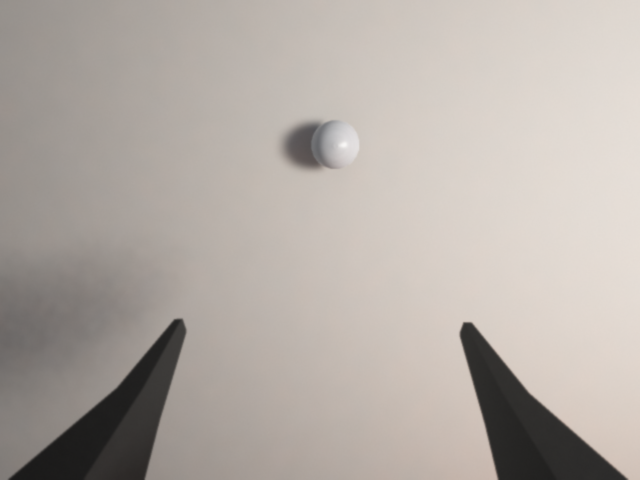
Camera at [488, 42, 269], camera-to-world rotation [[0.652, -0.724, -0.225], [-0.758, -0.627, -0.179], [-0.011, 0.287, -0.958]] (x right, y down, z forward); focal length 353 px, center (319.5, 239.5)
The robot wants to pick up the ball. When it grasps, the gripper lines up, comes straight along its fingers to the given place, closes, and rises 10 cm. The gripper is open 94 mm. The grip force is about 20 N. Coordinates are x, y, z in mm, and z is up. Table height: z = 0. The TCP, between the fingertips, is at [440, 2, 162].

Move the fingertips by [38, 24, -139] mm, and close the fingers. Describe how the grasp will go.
It slips out of the fingers as they lift.

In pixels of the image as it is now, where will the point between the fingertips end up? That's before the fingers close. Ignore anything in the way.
[333, 161]
